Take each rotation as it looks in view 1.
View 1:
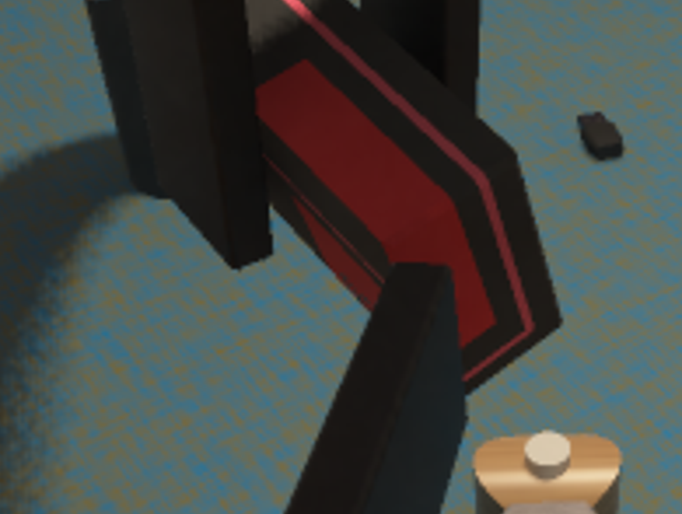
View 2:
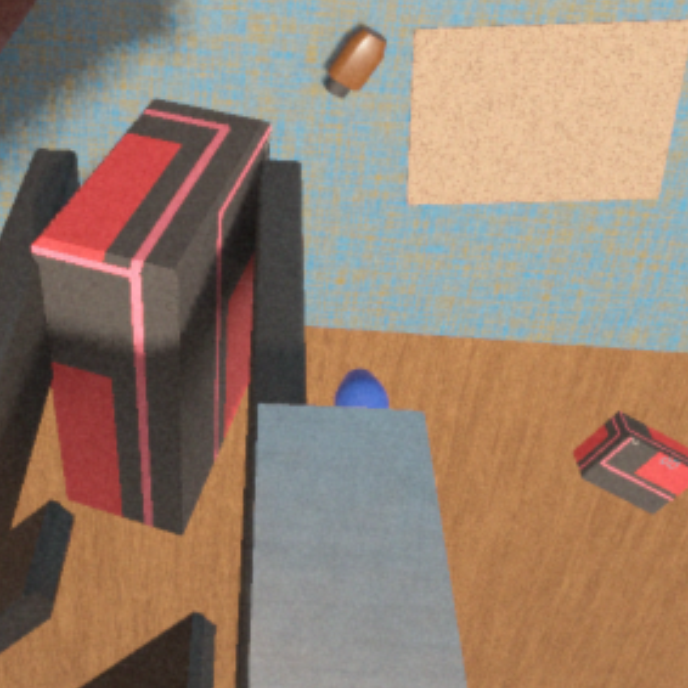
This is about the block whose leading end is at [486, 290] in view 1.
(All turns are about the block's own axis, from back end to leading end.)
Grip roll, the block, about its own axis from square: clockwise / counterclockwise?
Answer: Counterclockwise

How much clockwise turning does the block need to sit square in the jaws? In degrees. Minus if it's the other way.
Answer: 16
